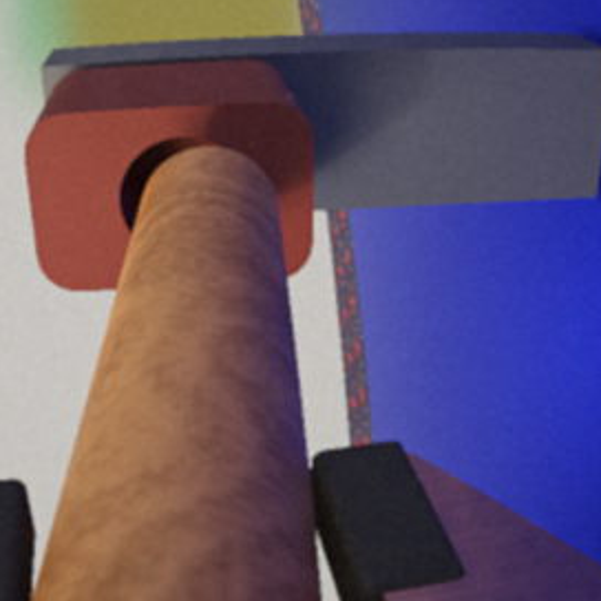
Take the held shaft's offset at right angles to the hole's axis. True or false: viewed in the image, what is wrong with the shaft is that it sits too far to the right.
True
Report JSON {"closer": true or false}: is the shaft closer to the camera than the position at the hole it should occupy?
{"closer": true}
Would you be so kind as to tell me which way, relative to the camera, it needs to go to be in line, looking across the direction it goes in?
Away from the camera
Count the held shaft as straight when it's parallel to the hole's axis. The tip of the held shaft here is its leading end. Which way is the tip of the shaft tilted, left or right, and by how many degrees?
Right, 4 degrees
